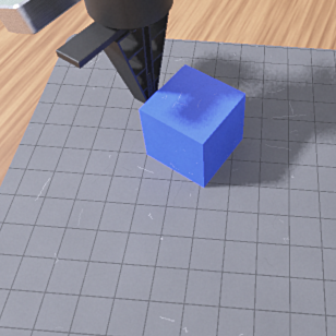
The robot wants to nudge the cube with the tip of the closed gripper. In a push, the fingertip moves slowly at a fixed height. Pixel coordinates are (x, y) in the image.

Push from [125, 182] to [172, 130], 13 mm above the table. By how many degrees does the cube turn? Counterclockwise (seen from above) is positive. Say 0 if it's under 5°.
-28
